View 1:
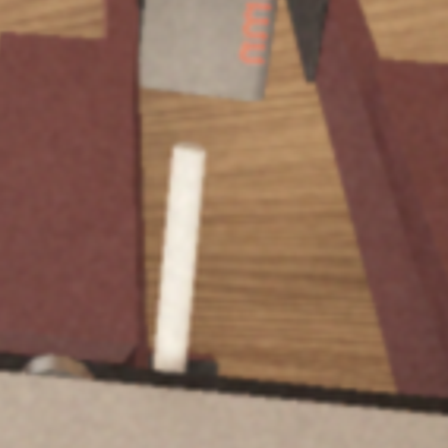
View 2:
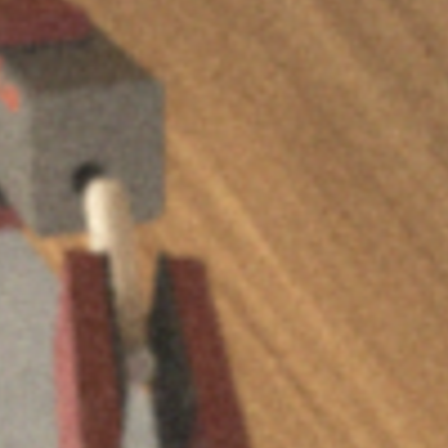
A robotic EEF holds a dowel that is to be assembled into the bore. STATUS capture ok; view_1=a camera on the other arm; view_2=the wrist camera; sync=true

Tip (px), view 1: (189, 145)
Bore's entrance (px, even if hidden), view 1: (180, 70)
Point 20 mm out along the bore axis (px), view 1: (166, 195)
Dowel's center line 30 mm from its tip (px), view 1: (170, 351)
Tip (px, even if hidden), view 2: (106, 195)
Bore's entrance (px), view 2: (89, 178)
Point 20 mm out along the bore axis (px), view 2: (145, 245)
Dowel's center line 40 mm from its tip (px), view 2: (129, 356)
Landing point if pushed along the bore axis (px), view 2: (77, 161)
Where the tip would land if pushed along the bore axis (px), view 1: (198, 76)
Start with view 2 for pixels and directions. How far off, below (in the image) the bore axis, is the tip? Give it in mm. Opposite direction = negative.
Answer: -2.2
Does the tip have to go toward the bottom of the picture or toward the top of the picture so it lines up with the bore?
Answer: Down
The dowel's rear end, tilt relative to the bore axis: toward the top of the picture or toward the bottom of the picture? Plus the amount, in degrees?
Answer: 0 deg
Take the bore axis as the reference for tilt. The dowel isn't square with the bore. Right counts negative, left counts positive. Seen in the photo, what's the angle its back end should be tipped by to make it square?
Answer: -15°
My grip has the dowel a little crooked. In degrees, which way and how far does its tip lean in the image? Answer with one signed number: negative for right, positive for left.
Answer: -15°
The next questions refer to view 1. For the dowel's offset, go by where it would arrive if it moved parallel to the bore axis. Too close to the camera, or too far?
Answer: Too close.
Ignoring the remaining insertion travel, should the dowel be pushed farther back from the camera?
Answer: Yes.
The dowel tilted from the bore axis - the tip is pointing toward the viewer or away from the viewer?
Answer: Away
